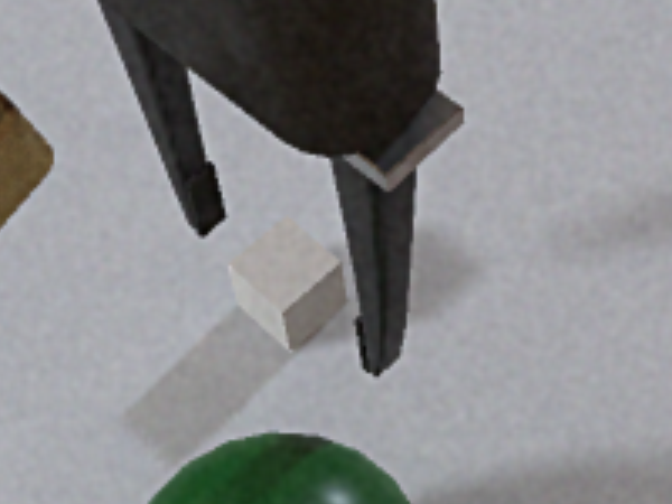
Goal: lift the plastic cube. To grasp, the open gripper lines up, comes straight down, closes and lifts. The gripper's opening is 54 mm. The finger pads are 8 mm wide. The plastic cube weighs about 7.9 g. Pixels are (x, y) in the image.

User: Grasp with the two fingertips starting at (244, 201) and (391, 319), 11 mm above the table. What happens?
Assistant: It's held firmly, and lifts cleanly.
